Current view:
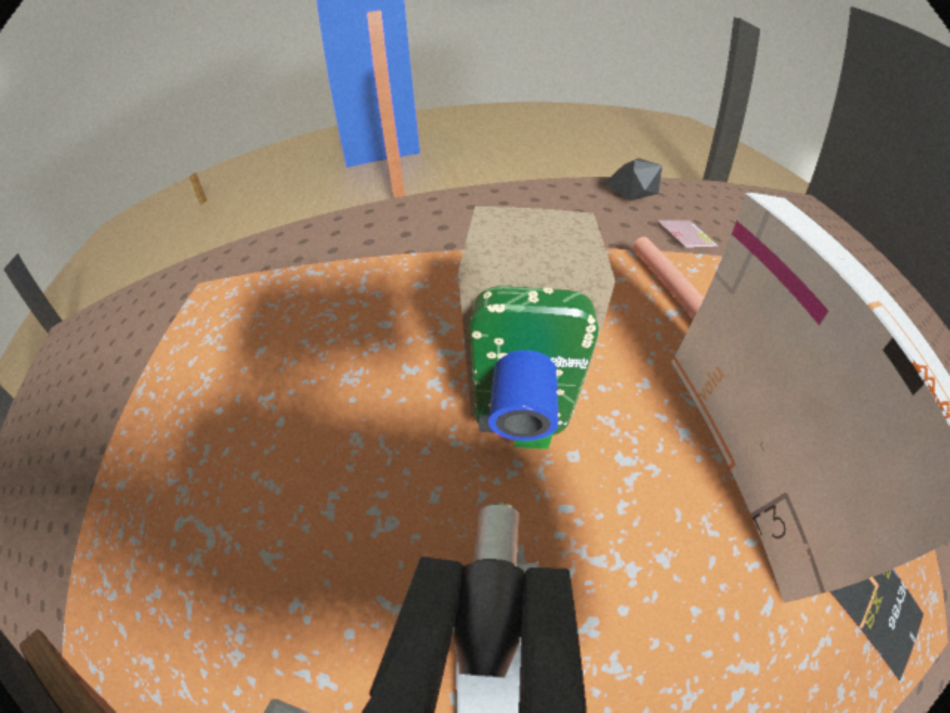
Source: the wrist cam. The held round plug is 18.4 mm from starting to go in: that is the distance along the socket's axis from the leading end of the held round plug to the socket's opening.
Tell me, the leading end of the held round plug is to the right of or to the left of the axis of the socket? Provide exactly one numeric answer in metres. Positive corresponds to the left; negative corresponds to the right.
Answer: 0.0038

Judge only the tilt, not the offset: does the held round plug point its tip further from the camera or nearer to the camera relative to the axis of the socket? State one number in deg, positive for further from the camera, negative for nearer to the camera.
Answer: 11.5

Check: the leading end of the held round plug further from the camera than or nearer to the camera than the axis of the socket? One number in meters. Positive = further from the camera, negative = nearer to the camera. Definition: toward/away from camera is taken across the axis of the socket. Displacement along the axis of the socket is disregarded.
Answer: 0.0046

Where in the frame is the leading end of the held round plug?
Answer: x=499, y=509

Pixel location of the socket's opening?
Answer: x=523, y=424

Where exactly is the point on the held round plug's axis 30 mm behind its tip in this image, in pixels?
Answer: x=485, y=651

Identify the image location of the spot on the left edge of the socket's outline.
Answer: x=503, y=423

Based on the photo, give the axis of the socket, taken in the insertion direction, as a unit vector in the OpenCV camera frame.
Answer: [0.11, -0.76, 0.64]

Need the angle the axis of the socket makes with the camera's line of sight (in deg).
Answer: 60.1°

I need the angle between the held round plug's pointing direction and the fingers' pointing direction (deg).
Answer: 27.2°

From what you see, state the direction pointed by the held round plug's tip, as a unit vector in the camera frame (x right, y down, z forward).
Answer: [0.11, -0.61, 0.78]

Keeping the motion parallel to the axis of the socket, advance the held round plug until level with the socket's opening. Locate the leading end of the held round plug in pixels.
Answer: x=505, y=433

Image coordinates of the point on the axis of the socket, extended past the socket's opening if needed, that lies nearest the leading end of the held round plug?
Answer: x=518, y=504
